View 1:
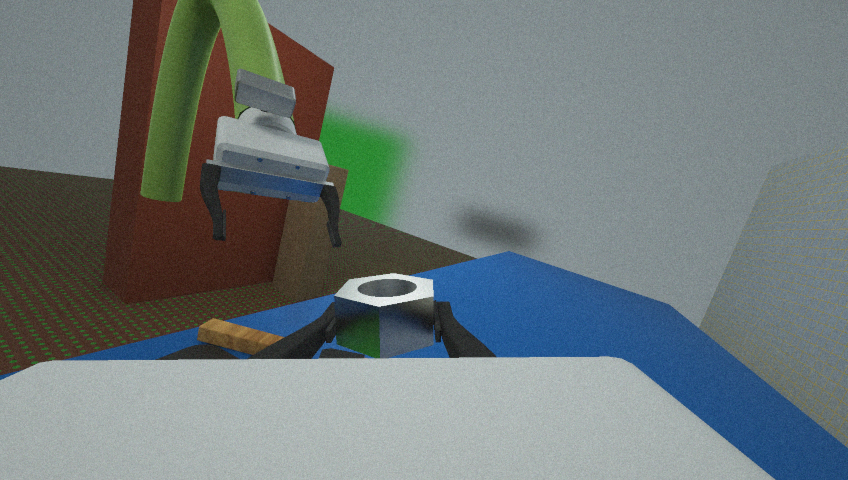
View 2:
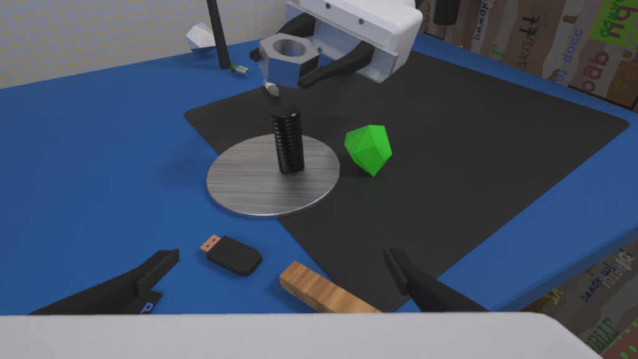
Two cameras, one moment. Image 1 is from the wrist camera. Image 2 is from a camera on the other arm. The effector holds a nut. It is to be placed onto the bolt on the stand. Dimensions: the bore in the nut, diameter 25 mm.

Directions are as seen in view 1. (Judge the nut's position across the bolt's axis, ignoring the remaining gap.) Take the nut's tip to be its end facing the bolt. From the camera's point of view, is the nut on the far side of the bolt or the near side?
The near side

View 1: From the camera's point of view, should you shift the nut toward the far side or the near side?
The far side

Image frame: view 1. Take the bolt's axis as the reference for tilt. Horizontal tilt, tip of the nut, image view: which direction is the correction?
Left

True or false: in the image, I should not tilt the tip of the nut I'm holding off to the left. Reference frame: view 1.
False

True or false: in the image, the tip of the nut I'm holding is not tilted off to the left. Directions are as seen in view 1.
True
